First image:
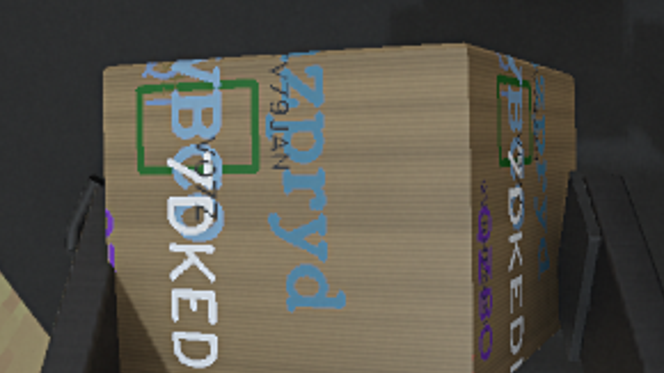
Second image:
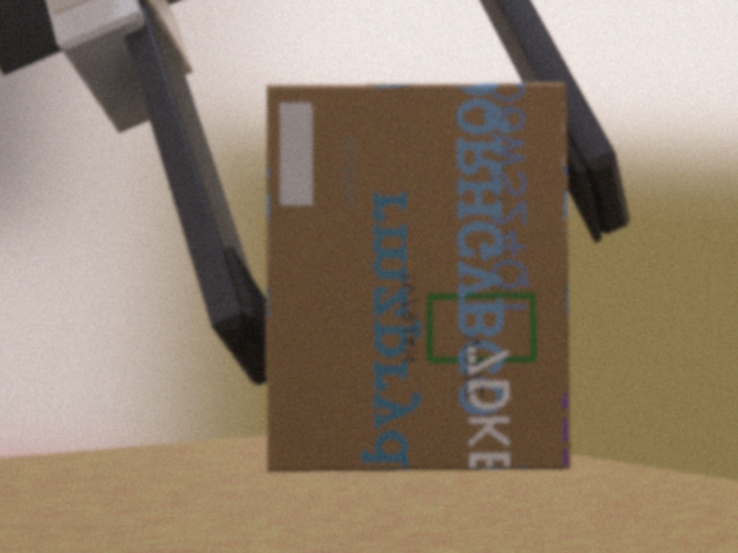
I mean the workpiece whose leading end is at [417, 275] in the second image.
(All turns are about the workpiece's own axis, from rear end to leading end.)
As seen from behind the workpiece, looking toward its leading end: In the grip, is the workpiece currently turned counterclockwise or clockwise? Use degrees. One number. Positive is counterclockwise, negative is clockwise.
23
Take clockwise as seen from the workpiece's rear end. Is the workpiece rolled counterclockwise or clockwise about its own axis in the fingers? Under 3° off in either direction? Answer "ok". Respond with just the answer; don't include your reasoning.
Counterclockwise
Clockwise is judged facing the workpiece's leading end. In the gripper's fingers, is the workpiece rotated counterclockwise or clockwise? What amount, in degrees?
Clockwise, 23°
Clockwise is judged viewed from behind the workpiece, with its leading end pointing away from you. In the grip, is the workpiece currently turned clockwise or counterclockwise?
Counterclockwise
